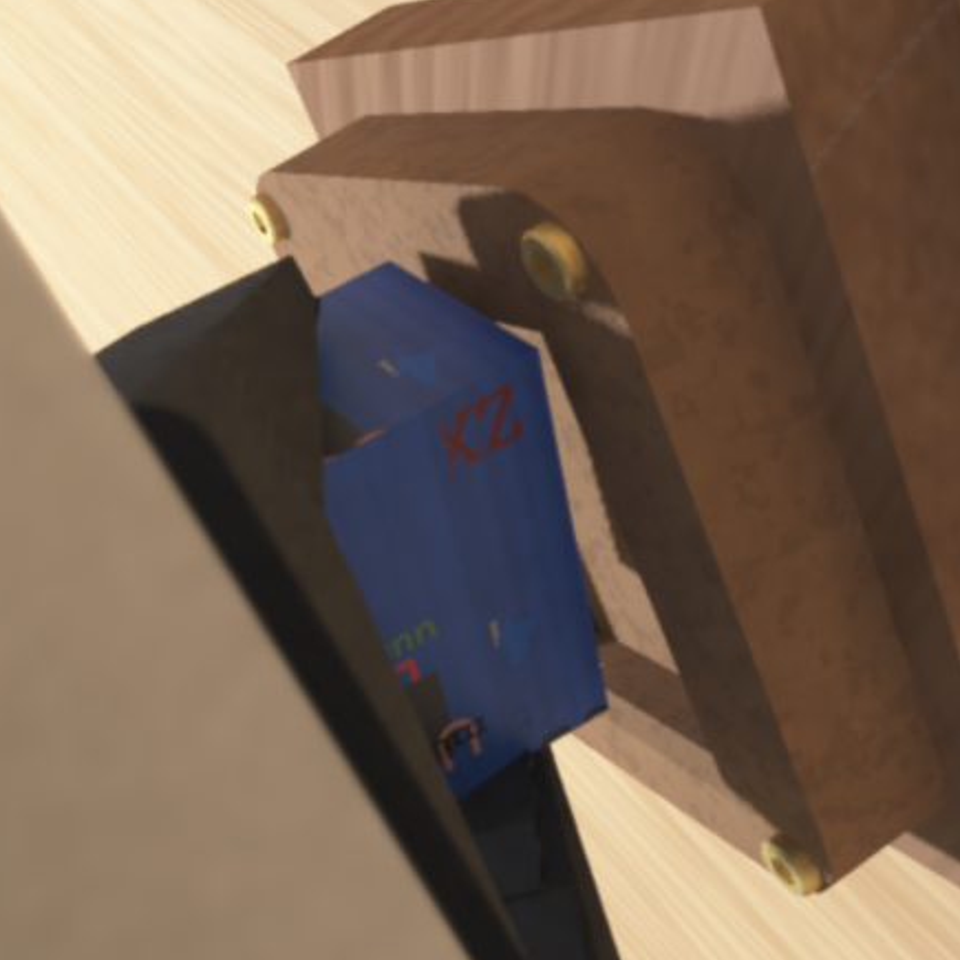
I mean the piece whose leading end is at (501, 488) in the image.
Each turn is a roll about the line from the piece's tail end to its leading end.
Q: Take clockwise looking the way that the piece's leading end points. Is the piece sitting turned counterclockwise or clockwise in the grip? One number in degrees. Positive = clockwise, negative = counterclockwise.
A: +13
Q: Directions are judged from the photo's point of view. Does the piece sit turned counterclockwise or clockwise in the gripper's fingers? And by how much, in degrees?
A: 13 deg clockwise
